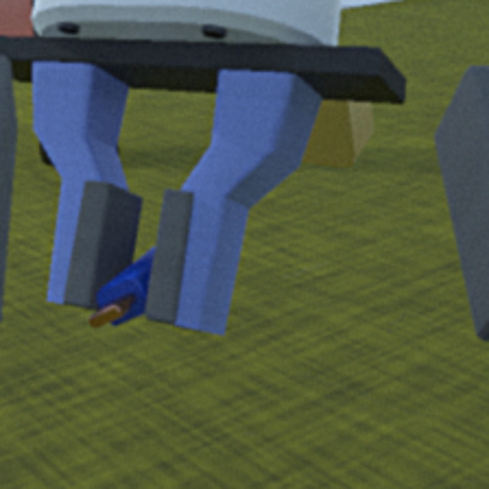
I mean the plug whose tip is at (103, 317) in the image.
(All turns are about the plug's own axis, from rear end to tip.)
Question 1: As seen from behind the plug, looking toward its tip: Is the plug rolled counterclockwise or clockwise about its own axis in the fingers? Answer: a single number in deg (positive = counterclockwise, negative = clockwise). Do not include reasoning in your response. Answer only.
-29.0
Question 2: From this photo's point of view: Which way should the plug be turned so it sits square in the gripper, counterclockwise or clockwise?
Clockwise
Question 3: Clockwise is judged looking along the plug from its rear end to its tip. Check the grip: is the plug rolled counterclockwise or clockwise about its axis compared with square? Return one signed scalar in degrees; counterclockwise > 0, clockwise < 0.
-29.0
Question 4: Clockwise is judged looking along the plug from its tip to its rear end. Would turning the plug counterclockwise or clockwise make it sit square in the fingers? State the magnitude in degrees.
Clockwise, 29.0 degrees
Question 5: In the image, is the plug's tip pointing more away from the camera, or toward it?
Toward
